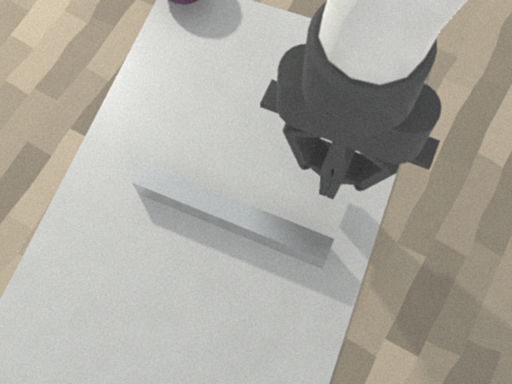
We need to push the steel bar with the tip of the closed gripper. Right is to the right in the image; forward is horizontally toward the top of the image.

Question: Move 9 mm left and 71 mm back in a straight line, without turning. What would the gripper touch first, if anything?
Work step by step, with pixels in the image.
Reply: Path of the gripper's tip: (331, 184) to (322, 277)
Height above the table: 20 mm to 20 mm
After 31 mm, a finger hits the steel bar at (329, 239).
Answer: The steel bar
